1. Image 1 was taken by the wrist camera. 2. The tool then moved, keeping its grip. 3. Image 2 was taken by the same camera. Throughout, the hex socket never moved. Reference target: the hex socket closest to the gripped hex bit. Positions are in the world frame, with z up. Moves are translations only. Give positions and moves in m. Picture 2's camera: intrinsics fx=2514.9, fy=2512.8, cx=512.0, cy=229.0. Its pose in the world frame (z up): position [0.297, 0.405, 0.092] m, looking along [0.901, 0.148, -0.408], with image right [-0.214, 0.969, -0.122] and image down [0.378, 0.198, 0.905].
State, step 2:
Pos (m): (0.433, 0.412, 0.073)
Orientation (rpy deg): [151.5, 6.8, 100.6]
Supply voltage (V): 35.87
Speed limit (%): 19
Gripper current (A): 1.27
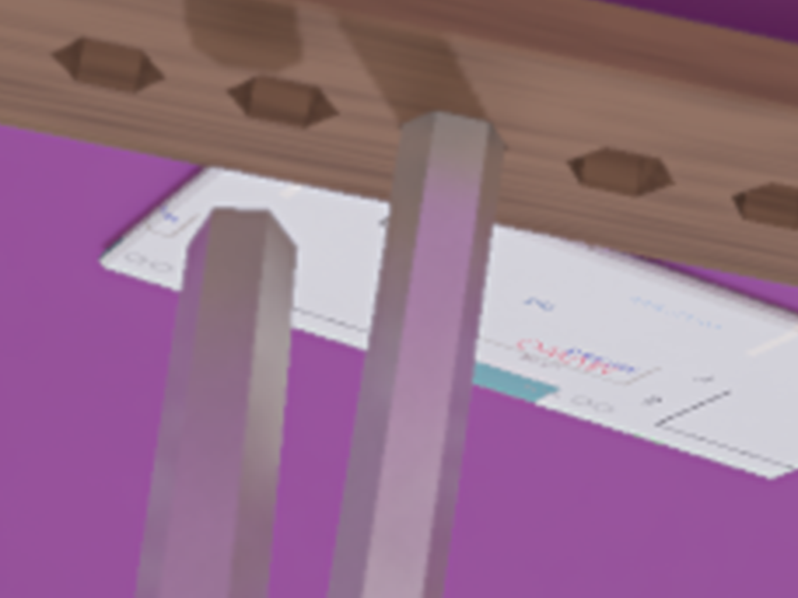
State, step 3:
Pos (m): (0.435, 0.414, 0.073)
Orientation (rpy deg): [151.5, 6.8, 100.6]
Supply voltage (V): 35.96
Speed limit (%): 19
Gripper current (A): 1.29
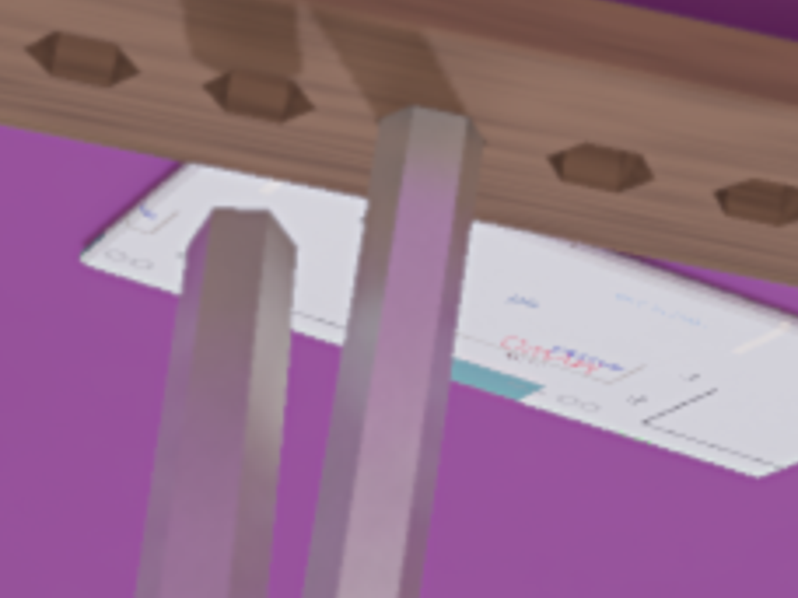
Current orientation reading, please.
[151.5, 6.8, 100.6]

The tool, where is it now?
(0.435, 0.414, 0.073)

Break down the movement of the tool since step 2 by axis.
(0.002, 0.002, 0.000)
